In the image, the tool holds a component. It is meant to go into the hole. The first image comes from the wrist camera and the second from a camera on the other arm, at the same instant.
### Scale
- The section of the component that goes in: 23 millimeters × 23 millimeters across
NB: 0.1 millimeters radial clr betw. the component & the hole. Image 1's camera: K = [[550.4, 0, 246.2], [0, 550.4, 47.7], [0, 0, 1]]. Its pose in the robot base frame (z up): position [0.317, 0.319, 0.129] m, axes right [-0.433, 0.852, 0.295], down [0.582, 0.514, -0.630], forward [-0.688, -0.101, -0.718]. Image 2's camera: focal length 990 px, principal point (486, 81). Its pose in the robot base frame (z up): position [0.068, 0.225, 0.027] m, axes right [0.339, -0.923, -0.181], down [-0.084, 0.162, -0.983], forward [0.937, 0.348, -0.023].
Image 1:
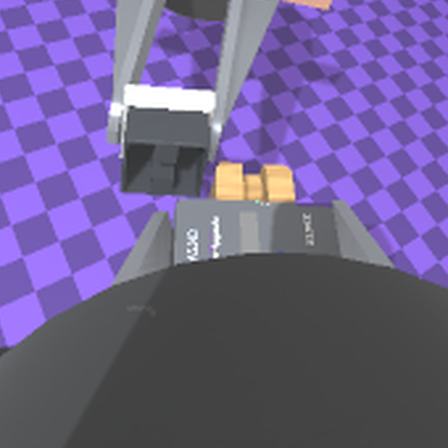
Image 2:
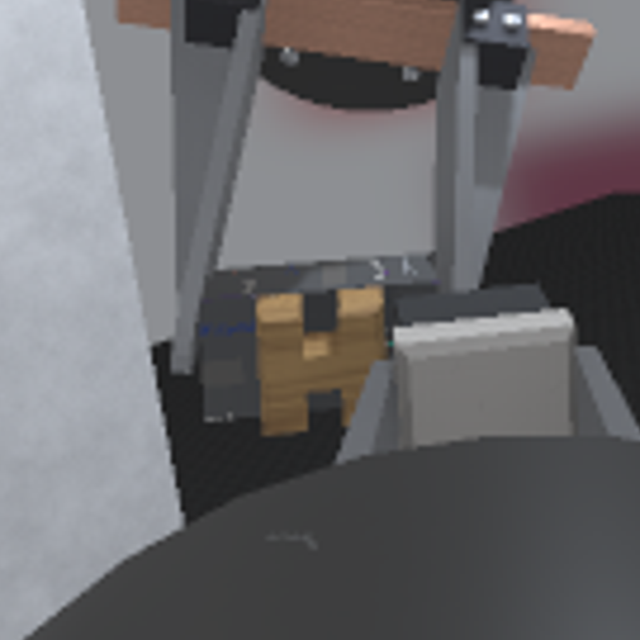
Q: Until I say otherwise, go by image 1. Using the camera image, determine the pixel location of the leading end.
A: (247, 180)
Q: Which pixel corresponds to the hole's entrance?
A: (163, 170)
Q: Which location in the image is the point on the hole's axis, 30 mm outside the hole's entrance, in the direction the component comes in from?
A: (158, 259)
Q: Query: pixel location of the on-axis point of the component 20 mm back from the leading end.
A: (251, 241)
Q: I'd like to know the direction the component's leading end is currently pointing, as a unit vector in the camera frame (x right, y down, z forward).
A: [-0.05, -0.72, 0.69]
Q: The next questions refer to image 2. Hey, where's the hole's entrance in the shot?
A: (470, 356)
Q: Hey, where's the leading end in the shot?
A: (323, 373)
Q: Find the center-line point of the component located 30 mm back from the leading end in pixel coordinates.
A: (323, 325)
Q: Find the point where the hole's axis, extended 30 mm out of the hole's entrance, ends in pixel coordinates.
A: (449, 293)
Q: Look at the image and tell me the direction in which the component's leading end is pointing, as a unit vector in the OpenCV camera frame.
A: [0.16, 0.05, -0.99]
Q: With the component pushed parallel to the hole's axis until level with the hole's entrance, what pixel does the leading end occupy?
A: (323, 377)
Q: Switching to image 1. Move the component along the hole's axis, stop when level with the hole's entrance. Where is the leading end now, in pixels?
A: (247, 177)
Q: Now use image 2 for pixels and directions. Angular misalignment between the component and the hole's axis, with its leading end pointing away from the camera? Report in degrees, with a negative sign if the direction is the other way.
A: -7
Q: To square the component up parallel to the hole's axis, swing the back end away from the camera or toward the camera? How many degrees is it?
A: toward, 7°
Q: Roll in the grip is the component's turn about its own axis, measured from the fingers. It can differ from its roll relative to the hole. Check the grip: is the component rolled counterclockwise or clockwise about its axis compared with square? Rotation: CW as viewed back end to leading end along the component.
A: clockwise
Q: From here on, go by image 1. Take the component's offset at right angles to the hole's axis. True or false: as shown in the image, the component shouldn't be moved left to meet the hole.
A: False
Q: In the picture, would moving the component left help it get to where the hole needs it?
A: Yes
